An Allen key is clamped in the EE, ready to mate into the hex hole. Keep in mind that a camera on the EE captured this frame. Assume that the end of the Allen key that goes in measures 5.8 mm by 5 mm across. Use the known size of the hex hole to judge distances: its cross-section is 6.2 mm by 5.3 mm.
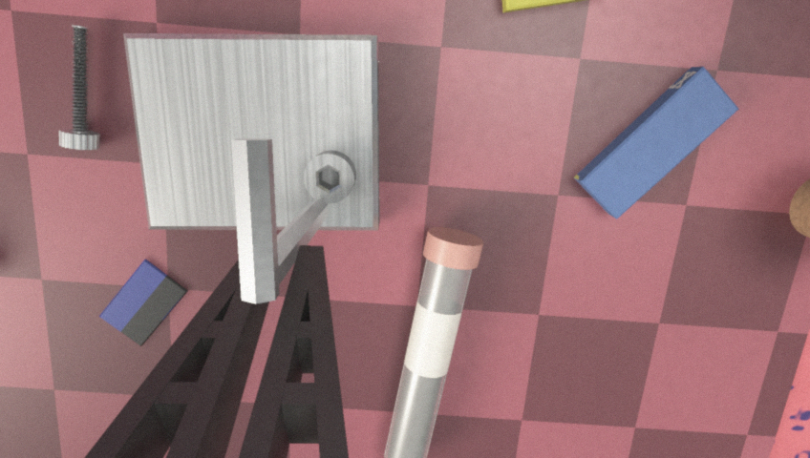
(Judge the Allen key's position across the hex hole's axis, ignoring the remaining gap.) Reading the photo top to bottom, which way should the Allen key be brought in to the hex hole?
Toward the top

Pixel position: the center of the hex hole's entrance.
x=328, y=179

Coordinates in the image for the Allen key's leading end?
x=318, y=209

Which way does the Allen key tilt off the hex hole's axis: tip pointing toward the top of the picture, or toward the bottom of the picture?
down

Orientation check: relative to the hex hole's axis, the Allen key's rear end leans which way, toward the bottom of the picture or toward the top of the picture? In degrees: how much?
3° up

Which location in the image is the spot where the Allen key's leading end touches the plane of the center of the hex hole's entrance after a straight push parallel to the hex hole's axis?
x=318, y=209

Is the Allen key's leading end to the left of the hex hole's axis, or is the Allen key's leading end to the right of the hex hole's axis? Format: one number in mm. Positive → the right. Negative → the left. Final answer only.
-2.9

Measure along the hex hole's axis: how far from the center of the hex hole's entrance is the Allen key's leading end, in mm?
Unclear when looking along the axis: probably 0 to 7 mm. A side view would help.

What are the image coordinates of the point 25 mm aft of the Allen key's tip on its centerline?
x=301, y=229

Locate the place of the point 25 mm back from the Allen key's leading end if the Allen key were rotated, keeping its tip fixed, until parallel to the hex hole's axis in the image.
x=301, y=236

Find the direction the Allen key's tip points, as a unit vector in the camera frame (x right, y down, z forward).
[-0.01, -0.21, 0.98]

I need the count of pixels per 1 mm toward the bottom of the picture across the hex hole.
3.8
